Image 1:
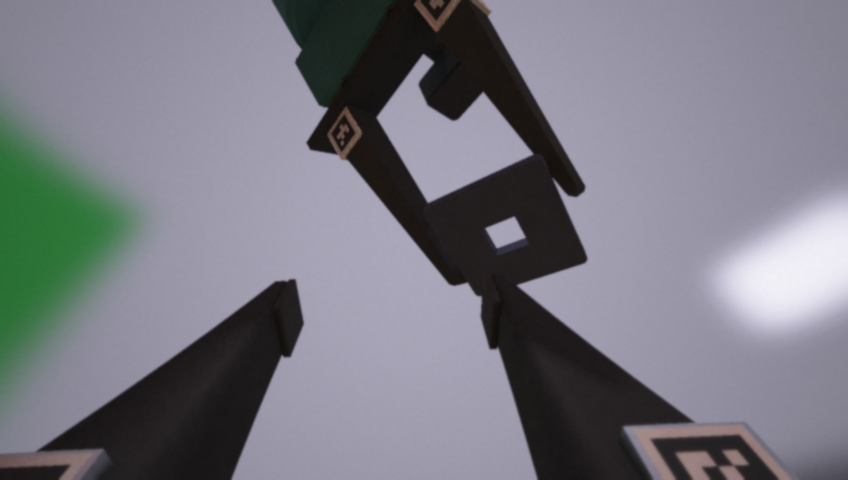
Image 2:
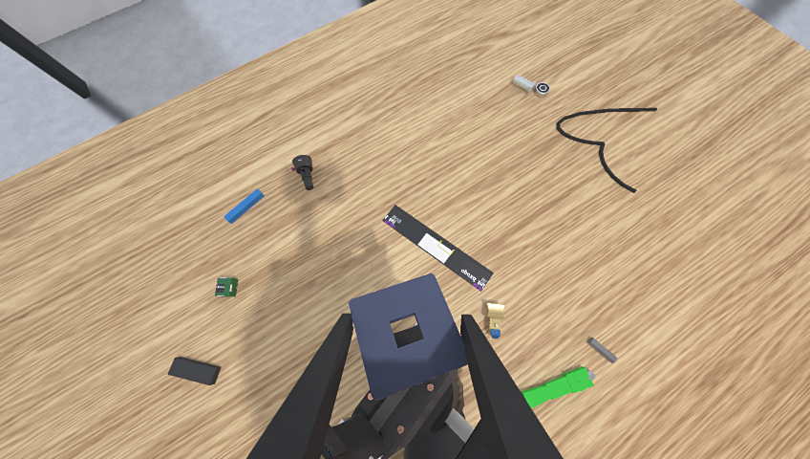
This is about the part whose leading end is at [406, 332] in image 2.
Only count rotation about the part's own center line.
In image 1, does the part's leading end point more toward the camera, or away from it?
toward
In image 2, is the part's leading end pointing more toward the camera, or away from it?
away
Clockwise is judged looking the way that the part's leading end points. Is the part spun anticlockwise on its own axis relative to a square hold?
yes
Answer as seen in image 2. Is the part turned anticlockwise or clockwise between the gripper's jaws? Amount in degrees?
anticlockwise, 19.8°
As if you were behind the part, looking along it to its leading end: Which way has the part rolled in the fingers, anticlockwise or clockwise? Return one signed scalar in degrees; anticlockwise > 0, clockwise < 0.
19.8
